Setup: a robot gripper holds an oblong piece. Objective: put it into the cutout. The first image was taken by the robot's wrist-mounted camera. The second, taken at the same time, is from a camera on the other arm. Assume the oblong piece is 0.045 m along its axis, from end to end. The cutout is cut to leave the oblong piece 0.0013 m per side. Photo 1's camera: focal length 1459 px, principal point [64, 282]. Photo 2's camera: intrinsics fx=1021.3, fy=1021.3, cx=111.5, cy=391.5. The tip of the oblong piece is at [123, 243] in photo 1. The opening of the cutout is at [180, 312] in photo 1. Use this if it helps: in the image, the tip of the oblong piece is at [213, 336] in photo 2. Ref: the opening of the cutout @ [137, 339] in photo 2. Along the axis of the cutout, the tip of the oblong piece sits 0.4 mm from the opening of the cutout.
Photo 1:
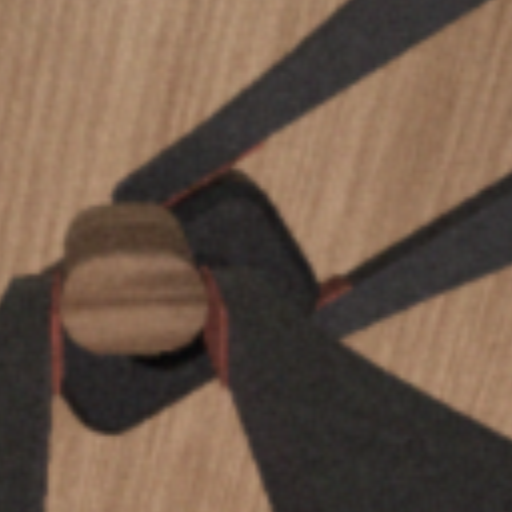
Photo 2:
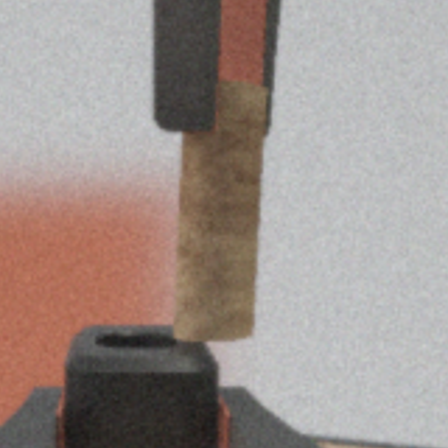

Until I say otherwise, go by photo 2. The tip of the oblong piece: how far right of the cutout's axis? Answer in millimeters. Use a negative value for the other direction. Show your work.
Tip at [213, 336], cutout at [137, 339]
Gap along the axis ≈ 0.4 mm
Pushed straight in, it lands at [213, 338]
Its miss has a component of 76.5 px right
Scale that way ≈ 5.37 px/mm
Offset = 76.5 / 5.37 = 14.2 mm
Answer: 14.2

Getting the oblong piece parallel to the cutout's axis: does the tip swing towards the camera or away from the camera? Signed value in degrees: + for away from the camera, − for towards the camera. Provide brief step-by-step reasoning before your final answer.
If it were straight, the oblong piece would be seen about 82° from end-on
It's seen about 83° from end-on
Its rear end leans 83 - 82 = 1° away from the camera, so its tip points towards the camera
Answer: 1

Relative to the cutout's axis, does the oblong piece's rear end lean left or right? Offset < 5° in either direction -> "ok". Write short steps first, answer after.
Tip at [213, 336]
30 mm back along its center line: [221, 172]
If it were straight, that would be at [217, 172]
The difference has a component of 4.7 px right
At about 5.53 px/mm, that's 4.7 / 5.53 = 0.8 mm
Its rear end leans asin(0.8 / 30) = 2° that way, so its tip points left
Answer: ok

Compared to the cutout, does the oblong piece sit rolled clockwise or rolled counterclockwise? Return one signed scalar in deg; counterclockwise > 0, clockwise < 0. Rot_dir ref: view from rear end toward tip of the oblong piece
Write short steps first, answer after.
Across its tip, its midline runs from [184, 333] to [244, 339]
Matched to the cutout, that would run from [180, 335] to [246, 337]
So it's rolled about 30° clockwise
Answer: -30

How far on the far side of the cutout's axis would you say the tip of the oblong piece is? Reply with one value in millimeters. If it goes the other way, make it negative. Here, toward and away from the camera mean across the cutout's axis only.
2.6

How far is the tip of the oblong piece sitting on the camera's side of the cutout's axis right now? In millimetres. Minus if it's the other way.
-2.6
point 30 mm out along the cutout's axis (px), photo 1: [200, 363]
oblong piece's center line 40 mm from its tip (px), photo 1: [132, 296]
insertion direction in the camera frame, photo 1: [-0.02, -0.21, 0.98]
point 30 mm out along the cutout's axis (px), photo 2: [138, 174]
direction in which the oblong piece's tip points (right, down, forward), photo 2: [-0.03, 0.98, 0.18]
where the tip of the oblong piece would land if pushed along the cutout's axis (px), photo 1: [123, 242]

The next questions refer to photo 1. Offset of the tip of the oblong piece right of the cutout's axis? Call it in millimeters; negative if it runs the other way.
-9.1

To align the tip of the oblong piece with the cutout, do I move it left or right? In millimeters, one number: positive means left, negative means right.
-9.1
